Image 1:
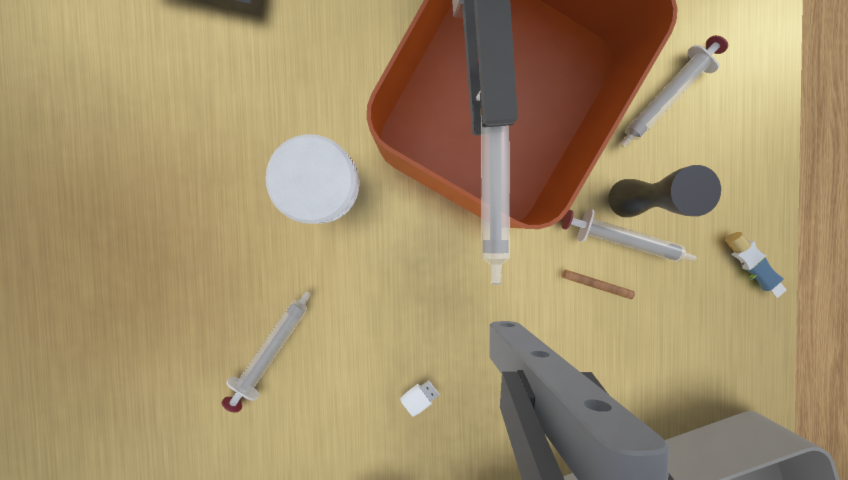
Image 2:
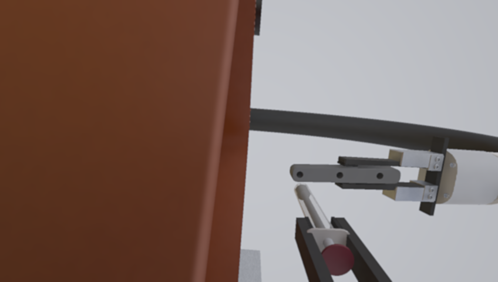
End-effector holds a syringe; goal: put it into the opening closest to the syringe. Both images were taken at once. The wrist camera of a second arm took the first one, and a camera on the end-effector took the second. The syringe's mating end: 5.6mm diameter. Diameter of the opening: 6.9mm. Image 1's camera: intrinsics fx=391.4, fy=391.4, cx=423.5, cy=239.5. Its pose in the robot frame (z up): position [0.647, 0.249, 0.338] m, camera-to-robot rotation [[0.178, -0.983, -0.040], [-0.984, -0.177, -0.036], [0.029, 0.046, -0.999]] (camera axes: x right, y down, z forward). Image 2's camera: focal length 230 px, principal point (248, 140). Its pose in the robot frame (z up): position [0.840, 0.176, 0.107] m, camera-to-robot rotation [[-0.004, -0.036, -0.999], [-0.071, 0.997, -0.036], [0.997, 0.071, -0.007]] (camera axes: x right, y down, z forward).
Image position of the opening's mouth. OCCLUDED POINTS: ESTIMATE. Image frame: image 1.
(507, 324)
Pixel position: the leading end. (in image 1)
(496, 283)
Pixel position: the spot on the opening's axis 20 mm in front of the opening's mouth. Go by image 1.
(508, 282)
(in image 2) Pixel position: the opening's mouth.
(299, 174)
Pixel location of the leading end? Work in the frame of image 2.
(299, 185)
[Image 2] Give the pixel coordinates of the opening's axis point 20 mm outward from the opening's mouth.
(304, 180)
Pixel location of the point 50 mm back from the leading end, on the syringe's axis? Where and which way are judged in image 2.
(311, 209)
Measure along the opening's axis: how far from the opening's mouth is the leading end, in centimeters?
1.9 cm
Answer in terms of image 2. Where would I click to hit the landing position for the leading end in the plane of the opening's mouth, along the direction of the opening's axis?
(295, 178)
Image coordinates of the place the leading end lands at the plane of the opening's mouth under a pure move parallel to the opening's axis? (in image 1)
(495, 322)
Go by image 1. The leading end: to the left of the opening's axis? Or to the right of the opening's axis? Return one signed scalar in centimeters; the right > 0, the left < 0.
-0.6
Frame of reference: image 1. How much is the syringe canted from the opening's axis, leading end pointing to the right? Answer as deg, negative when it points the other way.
1
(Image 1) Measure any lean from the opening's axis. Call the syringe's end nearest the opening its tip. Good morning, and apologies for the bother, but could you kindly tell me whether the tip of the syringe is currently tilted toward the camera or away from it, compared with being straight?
Toward
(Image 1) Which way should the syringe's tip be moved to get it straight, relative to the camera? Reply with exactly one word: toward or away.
away
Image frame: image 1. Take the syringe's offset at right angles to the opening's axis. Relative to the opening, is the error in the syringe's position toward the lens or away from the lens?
Away from the lens
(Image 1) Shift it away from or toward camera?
Toward
